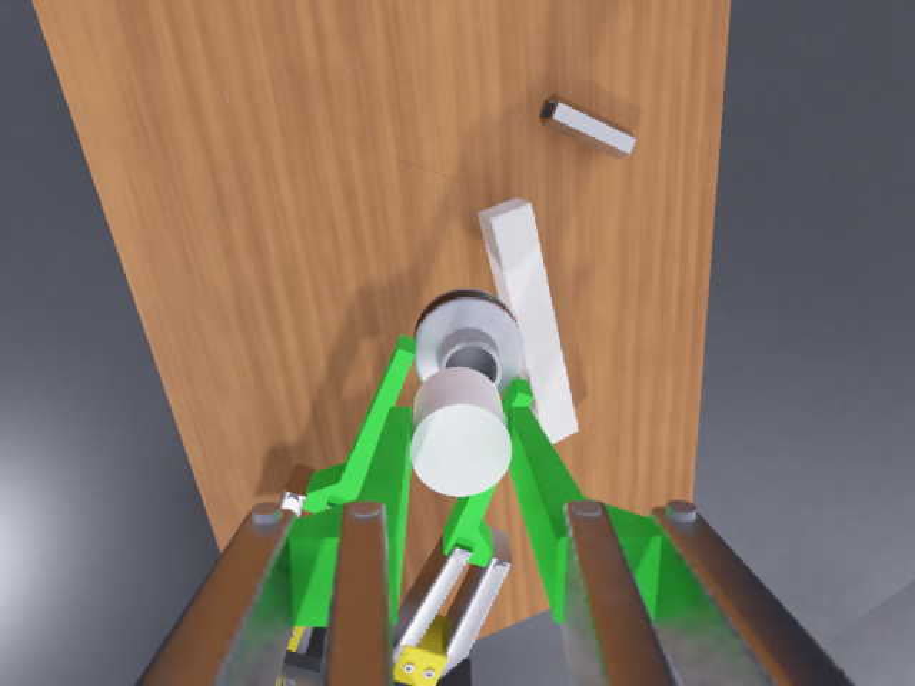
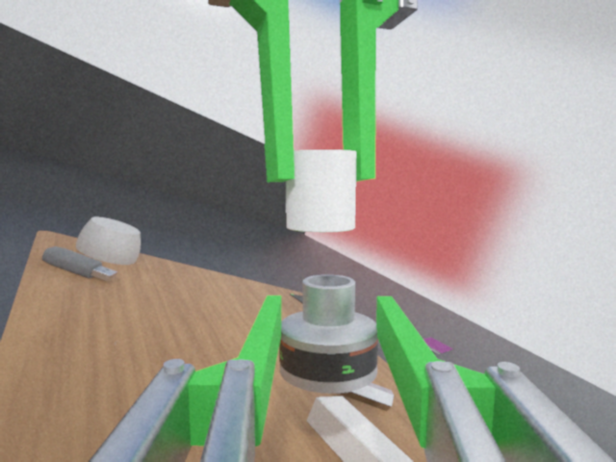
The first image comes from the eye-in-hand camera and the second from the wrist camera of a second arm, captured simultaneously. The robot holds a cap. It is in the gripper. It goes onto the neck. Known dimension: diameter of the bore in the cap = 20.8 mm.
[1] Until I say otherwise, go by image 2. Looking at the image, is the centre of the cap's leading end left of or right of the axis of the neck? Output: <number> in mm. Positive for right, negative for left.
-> -3.3
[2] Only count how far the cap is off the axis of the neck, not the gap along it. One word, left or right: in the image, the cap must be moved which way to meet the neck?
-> right
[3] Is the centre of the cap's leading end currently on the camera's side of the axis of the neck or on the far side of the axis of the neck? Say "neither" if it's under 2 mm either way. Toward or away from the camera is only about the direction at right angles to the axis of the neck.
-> camera's side
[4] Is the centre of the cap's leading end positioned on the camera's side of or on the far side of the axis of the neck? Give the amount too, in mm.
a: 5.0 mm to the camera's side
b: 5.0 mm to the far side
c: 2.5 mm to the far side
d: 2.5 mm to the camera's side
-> a
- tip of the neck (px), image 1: [471, 371]
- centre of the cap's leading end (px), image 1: [457, 407]
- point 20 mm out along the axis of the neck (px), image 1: [475, 395]
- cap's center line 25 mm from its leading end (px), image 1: [460, 448]
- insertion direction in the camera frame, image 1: [-0.03, -0.30, 0.95]
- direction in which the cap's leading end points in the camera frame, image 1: [-0.03, -0.30, 0.95]
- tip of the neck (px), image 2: [328, 280]
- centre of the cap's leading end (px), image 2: [320, 227]
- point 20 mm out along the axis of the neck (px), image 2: [329, 228]
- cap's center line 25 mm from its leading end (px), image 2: [321, 157]
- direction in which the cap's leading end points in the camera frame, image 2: [0.00, 0.99, 0.14]
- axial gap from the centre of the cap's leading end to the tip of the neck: 20.9 mm
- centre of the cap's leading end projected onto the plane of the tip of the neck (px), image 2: [320, 284]
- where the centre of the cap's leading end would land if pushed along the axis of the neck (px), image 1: [455, 381]
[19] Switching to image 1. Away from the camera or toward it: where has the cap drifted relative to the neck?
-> Away from it
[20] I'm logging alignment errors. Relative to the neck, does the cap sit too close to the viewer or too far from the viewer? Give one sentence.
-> It sits too far from the viewer.
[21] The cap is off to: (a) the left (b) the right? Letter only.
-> a
